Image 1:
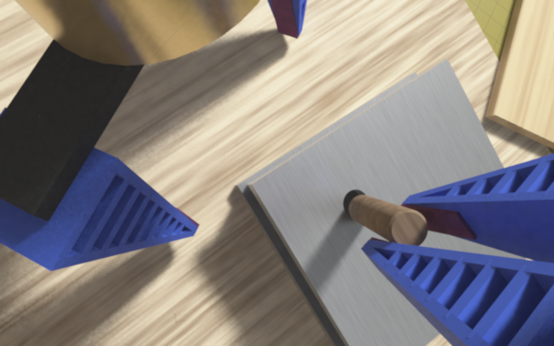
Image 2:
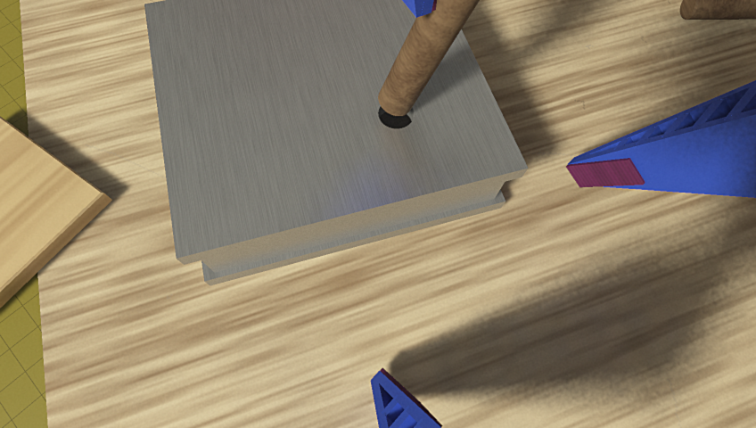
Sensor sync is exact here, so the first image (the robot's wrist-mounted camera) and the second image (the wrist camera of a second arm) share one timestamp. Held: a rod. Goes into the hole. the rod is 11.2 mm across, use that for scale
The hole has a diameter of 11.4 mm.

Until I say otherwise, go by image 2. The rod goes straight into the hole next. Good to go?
Not yet. Swing the rod's back end 16° left, pivoting on its tip. Shift the rod 0.9 mm right and 2.2 mm closer to the camera. Then slide it straight in.
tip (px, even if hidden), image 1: [362, 208]
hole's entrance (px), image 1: [355, 203]
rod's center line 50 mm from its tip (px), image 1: [400, 225]
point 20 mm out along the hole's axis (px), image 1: [381, 204]
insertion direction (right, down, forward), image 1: [-0.31, 0.04, 0.95]
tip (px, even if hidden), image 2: [394, 102]
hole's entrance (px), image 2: [396, 113]
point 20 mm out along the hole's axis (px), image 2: [400, 70]
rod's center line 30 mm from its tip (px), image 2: [433, 32]
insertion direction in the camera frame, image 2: [-0.03, 0.40, 0.92]
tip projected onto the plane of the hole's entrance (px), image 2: [393, 107]
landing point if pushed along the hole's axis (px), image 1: [358, 208]
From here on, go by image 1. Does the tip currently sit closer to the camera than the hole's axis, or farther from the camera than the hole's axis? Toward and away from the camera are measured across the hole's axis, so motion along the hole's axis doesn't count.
farther
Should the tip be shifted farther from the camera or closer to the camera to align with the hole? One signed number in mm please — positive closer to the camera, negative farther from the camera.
1.4
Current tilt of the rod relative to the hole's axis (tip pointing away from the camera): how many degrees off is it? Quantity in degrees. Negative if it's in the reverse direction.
15
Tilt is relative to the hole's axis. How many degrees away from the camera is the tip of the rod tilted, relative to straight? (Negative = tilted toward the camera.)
15°
